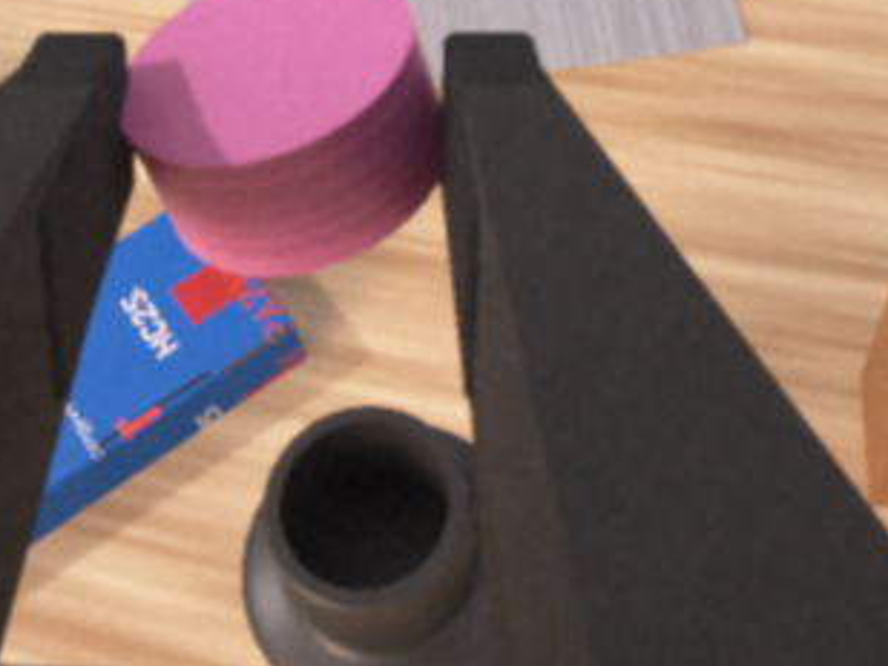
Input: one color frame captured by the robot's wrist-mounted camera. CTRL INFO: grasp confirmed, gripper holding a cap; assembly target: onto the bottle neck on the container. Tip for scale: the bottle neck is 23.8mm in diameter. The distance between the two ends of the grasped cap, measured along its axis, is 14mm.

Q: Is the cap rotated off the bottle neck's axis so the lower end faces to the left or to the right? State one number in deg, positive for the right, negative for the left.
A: 3
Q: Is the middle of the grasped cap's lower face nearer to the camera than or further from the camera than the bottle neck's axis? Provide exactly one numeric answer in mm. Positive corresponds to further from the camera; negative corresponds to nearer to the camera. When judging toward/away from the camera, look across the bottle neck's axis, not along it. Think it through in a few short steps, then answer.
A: Lower end at (310, 168), bottle neck at (363, 502)
Gap along the axis ≈ 40.5 mm
Pushed straight on, it lands at (366, 347)
Its miss has a component of 144.1 px further from the camera
Scale that way ≈ 8.03 px/mm
Offset = 144.1 / 8.03 = 17.9 mm
So: 17.9
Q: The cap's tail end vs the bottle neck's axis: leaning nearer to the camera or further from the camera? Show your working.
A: If it were straight, the cap would be seen about 34° from end-on
It's seen about 50° from end-on
Its tail end leans 50 - 34 = 16° further from the camera, so its lower end points nearer to the camera
So: further
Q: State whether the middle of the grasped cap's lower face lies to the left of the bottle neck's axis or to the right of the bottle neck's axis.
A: right
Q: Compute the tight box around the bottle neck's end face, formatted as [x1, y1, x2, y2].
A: [265, 407, 464, 606]
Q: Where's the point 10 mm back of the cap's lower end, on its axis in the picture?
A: (277, 92)
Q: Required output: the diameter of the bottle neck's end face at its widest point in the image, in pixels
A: 204
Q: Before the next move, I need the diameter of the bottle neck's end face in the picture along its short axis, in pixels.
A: 193
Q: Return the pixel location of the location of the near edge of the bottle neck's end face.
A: (396, 599)
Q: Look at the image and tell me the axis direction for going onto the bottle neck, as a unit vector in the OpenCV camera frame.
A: [0.14, 0.58, 0.80]
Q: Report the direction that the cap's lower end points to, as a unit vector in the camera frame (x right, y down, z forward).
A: [0.28, 0.74, 0.61]
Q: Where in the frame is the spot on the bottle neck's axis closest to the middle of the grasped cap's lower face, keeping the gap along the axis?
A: (300, 348)
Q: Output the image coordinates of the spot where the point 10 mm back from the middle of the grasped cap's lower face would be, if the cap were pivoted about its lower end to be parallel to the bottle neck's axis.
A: (291, 110)
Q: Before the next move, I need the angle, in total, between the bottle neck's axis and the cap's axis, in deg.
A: 16
